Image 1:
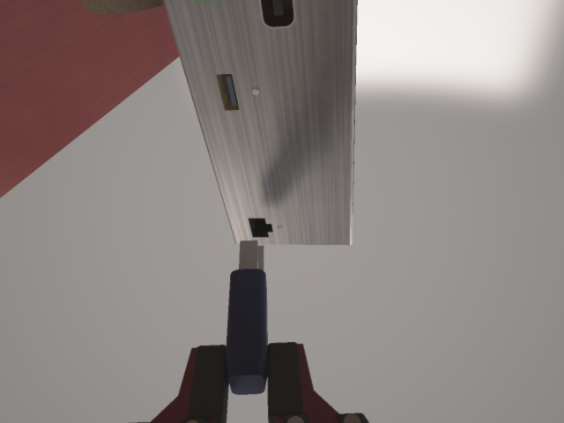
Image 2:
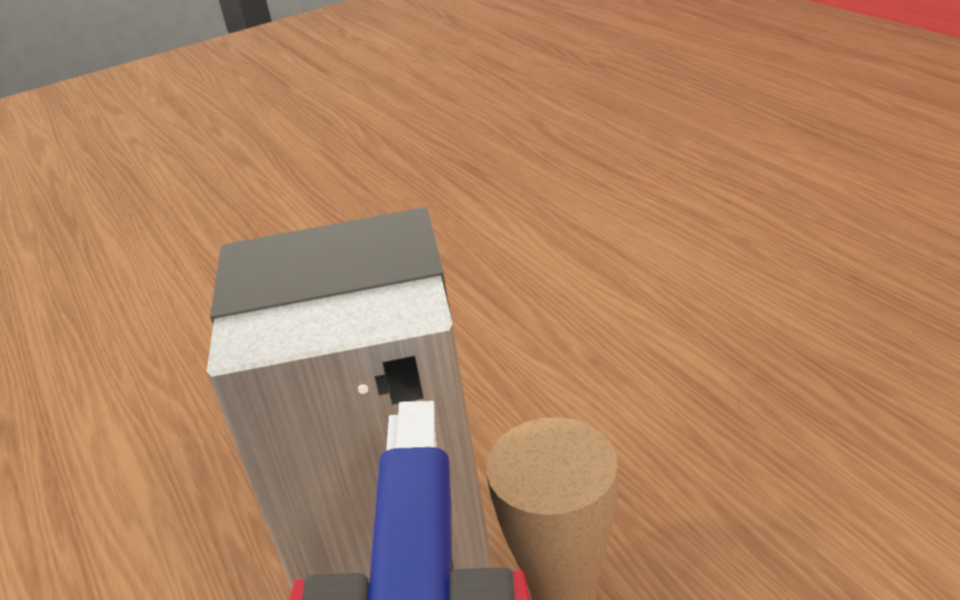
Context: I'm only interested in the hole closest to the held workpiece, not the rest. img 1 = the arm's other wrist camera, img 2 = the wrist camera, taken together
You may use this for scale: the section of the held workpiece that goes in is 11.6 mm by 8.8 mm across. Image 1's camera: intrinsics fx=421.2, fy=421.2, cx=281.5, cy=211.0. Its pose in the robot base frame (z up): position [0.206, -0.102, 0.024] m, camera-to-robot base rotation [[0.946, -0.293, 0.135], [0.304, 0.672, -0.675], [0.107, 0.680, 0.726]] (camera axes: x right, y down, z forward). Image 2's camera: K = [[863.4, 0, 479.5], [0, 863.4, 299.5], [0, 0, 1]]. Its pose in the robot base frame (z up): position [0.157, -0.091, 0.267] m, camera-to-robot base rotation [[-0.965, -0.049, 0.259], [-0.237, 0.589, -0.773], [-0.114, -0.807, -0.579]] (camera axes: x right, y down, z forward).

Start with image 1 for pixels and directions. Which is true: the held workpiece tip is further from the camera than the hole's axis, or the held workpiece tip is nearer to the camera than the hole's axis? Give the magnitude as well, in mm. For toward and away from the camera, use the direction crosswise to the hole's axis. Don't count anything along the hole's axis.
Nearer, 0.8 mm
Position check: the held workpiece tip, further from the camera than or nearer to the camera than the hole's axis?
Nearer
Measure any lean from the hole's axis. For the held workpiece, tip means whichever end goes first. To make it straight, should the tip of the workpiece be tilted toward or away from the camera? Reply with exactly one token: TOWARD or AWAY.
TOWARD
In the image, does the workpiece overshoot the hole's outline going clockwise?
Yes.
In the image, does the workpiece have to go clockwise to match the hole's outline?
No.
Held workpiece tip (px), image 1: (249,249)
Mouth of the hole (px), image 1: (258,228)
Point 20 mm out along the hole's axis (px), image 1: (251,268)
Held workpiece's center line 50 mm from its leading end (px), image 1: (247,379)
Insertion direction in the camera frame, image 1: [0.10, -0.73, 0.67]
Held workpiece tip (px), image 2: (418,422)
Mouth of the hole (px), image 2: (403,380)
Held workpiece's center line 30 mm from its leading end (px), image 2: (413,546)
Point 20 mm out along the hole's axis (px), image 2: (413,448)
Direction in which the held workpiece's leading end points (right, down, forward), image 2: [-0.03, -0.58, 0.81]
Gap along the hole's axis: 12.0 mm
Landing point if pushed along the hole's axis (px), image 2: (412,383)
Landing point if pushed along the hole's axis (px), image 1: (254,225)
